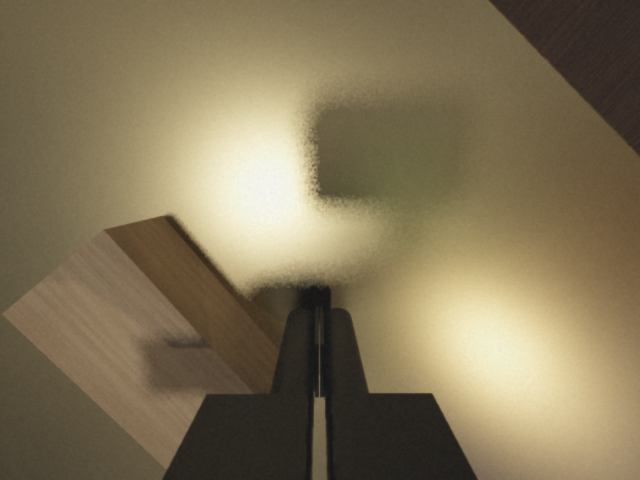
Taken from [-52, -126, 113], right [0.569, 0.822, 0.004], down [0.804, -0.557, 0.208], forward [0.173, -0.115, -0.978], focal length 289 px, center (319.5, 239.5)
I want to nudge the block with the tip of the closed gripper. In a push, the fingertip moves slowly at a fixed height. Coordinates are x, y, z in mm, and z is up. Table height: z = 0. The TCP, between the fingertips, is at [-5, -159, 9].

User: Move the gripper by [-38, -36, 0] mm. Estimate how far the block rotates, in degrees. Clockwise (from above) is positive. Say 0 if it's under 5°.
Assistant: -19
